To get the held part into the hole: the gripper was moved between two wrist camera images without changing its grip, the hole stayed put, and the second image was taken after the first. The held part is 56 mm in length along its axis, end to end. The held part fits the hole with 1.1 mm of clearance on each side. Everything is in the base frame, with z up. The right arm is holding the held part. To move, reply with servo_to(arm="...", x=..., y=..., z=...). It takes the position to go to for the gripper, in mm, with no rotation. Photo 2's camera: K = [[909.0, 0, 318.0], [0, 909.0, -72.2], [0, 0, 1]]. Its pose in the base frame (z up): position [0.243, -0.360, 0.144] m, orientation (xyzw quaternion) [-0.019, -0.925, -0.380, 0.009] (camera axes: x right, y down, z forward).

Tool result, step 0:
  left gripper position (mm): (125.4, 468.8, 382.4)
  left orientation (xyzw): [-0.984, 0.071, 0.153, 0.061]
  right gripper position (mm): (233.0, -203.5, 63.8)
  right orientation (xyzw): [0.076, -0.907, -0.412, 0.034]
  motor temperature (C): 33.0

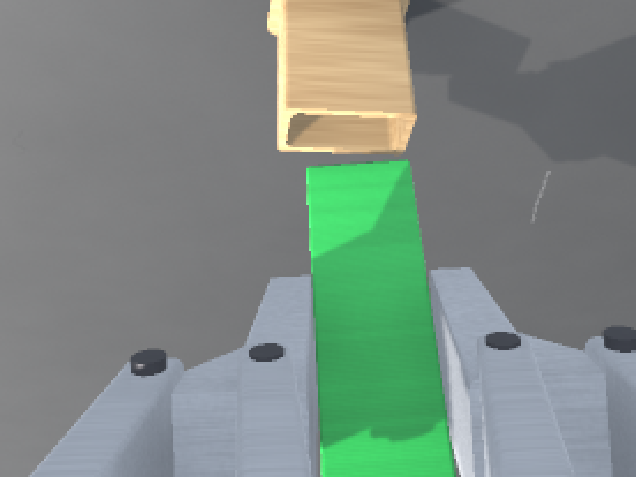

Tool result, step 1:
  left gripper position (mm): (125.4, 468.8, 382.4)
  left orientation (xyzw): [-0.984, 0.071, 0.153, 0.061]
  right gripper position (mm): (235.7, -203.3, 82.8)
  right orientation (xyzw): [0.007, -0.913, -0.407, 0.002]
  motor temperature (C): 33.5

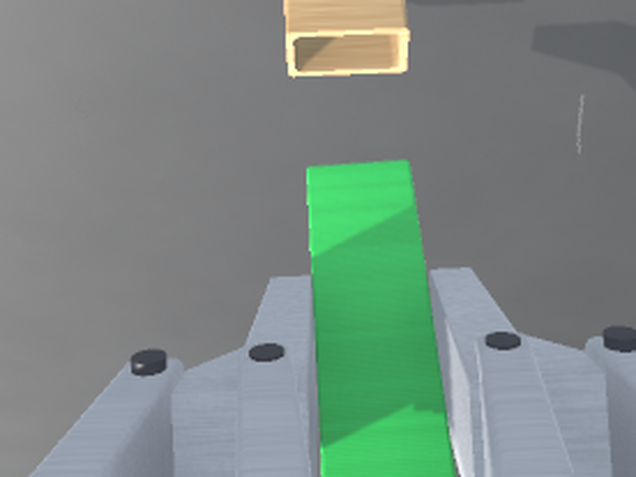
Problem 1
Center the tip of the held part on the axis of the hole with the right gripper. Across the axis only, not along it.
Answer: servo_to(arm="right", x=236.5, y=-211.5, z=82.8)

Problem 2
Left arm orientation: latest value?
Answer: [-0.984, 0.071, 0.153, 0.061]

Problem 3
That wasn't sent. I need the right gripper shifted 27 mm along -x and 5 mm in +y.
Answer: servo_to(arm="right", x=208.7, y=-198.3, z=82.8)
